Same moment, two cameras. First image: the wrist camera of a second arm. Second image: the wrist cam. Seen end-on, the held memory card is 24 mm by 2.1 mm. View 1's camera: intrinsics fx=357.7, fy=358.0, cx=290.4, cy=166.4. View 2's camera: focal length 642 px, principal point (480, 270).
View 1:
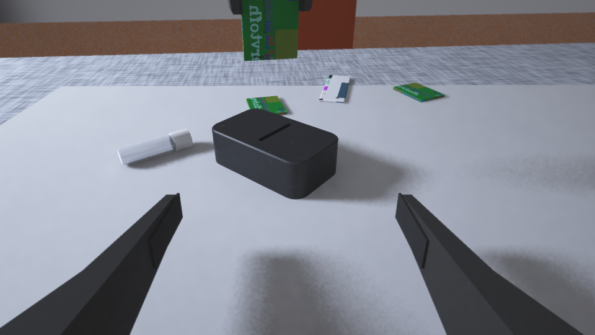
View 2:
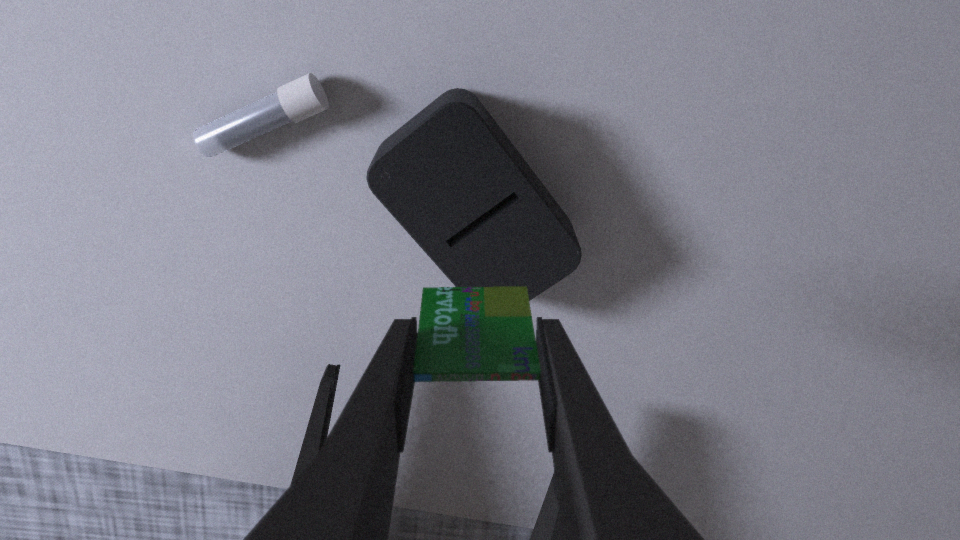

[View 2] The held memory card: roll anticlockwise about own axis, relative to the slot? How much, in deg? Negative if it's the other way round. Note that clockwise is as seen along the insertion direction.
-38
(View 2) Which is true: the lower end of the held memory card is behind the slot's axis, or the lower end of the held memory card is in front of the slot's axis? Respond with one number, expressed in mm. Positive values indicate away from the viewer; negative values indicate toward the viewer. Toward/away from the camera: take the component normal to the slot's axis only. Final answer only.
2.5
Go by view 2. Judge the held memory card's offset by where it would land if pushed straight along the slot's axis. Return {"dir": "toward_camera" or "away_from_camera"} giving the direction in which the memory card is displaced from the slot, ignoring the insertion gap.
{"dir": "away_from_camera"}
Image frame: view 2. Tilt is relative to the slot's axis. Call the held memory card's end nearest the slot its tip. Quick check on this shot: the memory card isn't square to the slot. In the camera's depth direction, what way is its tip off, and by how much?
Toward the camera, 3°
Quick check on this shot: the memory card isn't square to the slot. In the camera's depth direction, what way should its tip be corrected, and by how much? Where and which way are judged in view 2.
Away from the camera, 3°
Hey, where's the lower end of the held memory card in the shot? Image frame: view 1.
(270, 59)
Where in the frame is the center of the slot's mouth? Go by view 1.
(275, 131)
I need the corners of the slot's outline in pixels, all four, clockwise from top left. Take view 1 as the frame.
(257, 139), (289, 123), (292, 124), (261, 141)
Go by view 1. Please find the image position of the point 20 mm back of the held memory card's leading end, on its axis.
(270, 11)
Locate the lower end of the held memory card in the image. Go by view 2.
(474, 290)
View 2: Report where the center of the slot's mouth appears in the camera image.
(481, 220)
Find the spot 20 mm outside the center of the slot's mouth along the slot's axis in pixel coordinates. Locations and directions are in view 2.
(482, 249)
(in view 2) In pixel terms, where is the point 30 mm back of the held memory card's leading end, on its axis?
(476, 370)
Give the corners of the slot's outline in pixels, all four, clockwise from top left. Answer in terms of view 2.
(445, 241), (514, 191), (519, 198), (450, 247)
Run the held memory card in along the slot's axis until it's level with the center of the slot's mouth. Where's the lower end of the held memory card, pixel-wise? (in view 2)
(474, 228)
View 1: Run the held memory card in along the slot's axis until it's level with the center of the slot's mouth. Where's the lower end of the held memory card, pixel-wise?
(273, 134)
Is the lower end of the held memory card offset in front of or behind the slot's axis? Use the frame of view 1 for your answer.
in front
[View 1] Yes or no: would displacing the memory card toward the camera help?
No
